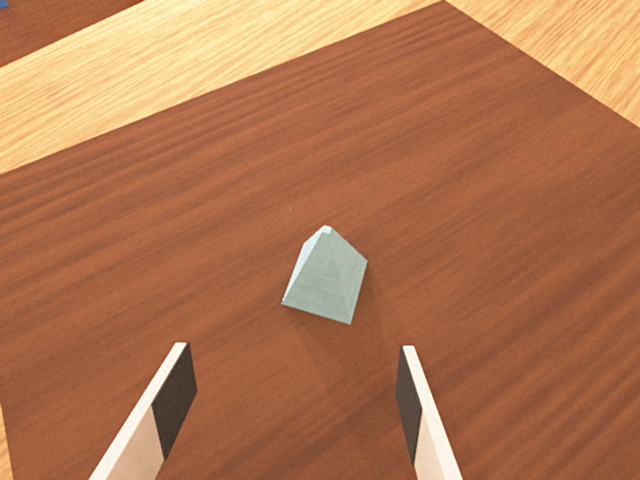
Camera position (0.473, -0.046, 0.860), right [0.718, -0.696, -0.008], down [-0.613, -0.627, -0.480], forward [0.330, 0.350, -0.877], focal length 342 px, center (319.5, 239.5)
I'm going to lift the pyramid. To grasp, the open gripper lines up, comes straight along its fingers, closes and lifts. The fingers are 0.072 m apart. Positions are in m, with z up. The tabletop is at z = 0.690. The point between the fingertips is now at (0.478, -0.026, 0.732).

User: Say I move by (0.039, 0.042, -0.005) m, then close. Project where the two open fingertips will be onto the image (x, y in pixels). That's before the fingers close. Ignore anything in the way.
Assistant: (217, 234) and (378, 235)

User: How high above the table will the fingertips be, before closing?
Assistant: 0.037 m

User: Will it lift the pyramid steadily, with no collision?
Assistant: Yes

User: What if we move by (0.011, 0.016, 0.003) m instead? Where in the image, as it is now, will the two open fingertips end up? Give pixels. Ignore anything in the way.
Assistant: (190, 312) and (384, 314)

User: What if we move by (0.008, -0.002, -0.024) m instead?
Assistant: (231, 364) and (402, 366)
